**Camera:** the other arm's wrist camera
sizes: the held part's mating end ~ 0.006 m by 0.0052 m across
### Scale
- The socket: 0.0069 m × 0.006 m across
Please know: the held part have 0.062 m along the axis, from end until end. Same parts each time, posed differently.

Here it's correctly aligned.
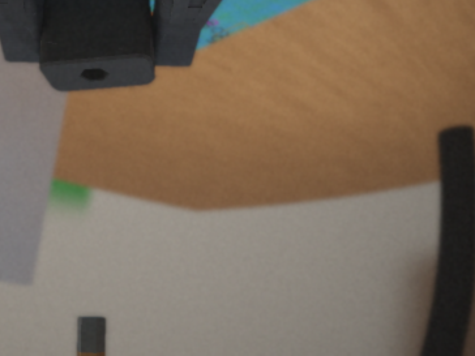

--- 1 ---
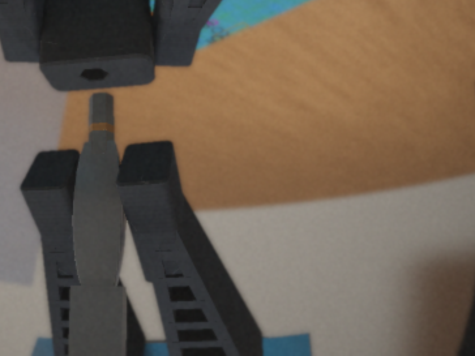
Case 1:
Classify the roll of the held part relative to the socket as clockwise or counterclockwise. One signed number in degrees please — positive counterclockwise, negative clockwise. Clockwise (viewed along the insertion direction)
0
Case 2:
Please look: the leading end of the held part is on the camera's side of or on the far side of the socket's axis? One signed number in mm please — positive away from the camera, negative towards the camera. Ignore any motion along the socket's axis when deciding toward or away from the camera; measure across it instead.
-1.4
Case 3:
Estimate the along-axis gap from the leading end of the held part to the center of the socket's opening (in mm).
6.1
